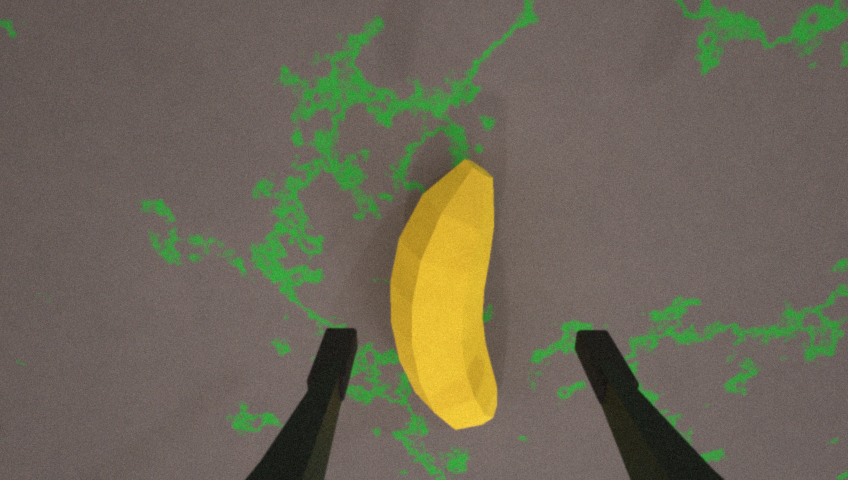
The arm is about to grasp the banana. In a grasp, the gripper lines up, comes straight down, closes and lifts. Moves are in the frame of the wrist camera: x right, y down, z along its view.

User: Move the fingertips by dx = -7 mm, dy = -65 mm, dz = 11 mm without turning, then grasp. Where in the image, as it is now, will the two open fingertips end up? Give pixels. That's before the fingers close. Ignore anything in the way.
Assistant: (339, 134) and (542, 134)

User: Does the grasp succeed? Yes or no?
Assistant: No
